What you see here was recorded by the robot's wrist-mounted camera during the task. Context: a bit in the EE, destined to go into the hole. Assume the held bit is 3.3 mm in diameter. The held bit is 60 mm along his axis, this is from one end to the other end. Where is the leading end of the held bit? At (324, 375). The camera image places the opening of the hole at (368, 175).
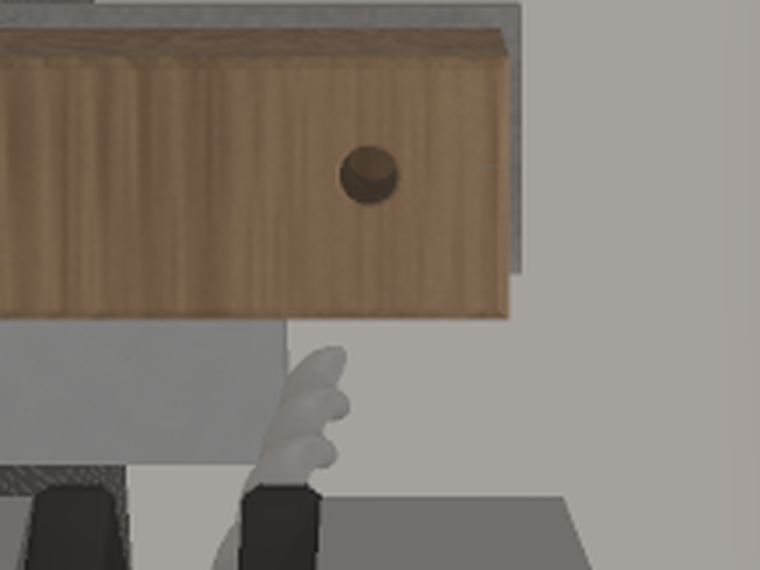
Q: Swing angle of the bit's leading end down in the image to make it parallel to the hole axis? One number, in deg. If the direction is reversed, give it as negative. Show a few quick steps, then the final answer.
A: Leading end at (324, 375)
10 mm back along its center line: (306, 428)
If it were straight, that would be at (312, 424)
The difference has a component of 4.2 px down in the image
At about 22.7 px/mm, that's 4.2 / 22.7 = 0.2 mm
Its rear end leans asin(0.2 / 10) = 1° that way, so its leading end points up in the image
So: +1
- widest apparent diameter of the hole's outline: 58 px
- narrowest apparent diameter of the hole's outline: 58 px
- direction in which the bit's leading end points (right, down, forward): [0.03, 0.00, 1.00]
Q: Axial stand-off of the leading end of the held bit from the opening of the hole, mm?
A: Unclear when looking along the axis: probably 65 to 85 mm. A look from the side would help.
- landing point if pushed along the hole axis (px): (372, 176)
